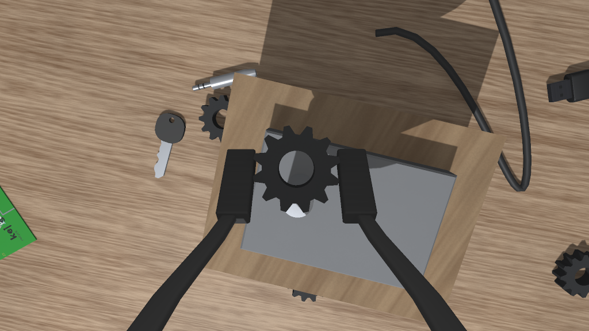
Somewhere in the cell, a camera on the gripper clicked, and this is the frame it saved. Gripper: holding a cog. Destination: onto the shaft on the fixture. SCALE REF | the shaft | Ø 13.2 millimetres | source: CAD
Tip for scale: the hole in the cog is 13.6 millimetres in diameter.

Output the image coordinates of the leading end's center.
(296, 167)

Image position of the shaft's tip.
(297, 202)

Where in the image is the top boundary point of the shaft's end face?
(297, 187)

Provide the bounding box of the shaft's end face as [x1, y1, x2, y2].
[281, 187, 313, 217]

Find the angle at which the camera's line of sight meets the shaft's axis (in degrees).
17°

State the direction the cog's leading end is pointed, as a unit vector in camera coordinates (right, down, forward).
[0.01, -0.05, 1.00]

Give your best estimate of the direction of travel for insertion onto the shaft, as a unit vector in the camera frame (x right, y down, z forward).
[0.06, -0.19, 0.98]

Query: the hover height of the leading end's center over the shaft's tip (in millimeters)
4.2 mm

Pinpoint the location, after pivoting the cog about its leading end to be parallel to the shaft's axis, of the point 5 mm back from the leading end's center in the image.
(295, 170)

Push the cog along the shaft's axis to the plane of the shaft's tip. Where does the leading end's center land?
(296, 165)

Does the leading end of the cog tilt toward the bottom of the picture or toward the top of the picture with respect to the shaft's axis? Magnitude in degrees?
Down, 8°

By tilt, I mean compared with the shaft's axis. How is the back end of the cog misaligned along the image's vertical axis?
Tilted up

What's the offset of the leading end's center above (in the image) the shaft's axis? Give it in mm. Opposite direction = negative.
15.3

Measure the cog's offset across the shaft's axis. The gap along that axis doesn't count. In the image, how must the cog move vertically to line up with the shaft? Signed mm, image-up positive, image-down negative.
-15.3 mm

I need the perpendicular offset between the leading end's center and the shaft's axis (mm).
15.4 mm
